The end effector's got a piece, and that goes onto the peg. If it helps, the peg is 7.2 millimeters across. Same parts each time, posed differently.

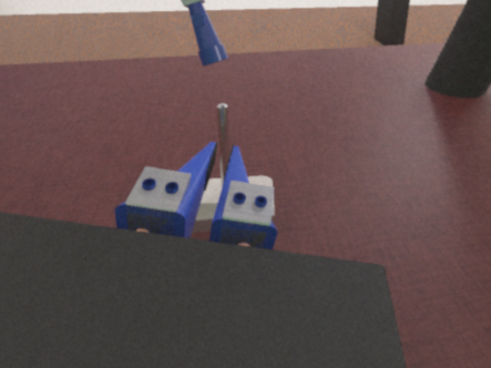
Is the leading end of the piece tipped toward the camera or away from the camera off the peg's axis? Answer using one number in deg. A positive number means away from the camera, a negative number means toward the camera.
-7.4
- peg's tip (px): [222, 104]
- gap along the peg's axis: 28.9 mm

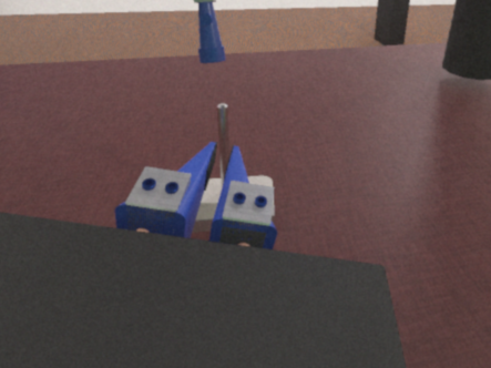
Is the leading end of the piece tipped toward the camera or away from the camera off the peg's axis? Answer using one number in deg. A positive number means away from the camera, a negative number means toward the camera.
0.6
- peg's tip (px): [222, 104]
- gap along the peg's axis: 28.6 mm

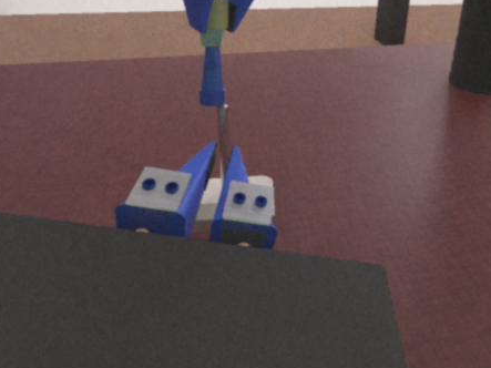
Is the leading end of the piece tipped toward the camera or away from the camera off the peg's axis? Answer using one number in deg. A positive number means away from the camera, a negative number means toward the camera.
1.9
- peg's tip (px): [222, 104]
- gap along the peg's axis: 0.7 mm

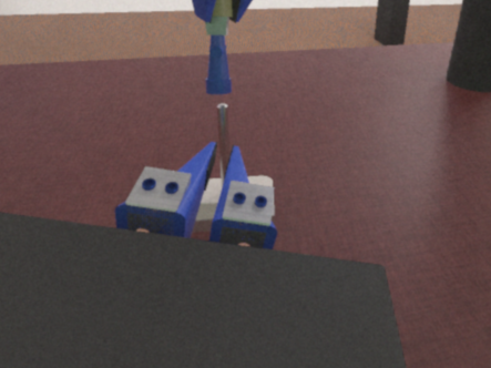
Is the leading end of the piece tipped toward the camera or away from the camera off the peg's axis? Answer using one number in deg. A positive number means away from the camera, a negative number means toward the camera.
-1.5
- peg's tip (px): [222, 104]
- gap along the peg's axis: 7.3 mm

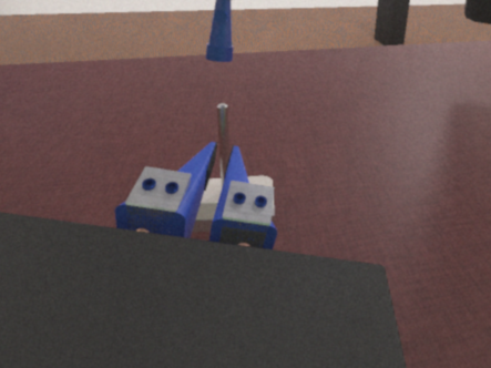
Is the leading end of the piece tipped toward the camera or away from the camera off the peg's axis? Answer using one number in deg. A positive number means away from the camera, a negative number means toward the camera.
4.0
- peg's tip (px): [222, 104]
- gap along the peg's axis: 30.7 mm

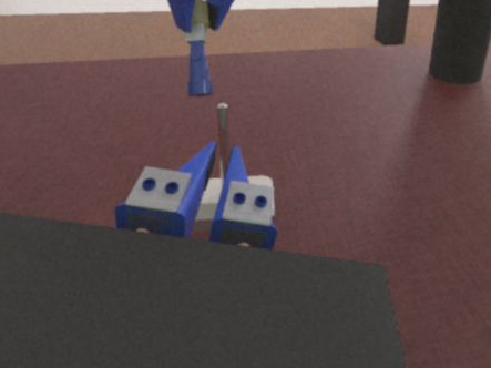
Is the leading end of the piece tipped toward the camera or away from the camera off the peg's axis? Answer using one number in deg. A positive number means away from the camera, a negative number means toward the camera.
-19.2
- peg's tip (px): [222, 104]
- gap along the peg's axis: 3.5 mm

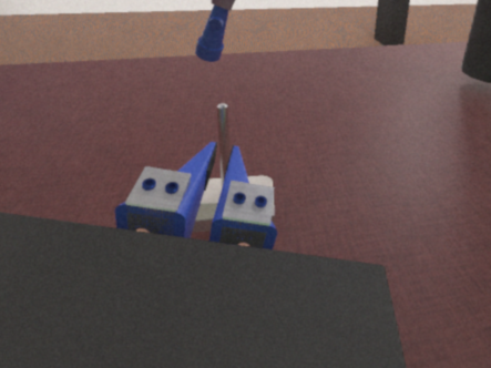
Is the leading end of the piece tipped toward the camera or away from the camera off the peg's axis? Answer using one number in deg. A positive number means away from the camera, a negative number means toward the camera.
30.6
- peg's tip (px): [222, 104]
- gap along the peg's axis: 33.4 mm

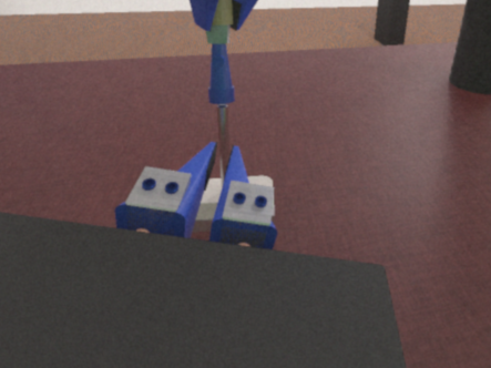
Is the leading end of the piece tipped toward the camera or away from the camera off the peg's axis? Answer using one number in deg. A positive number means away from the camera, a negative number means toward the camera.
0.0
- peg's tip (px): [222, 104]
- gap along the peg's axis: 2.1 mm
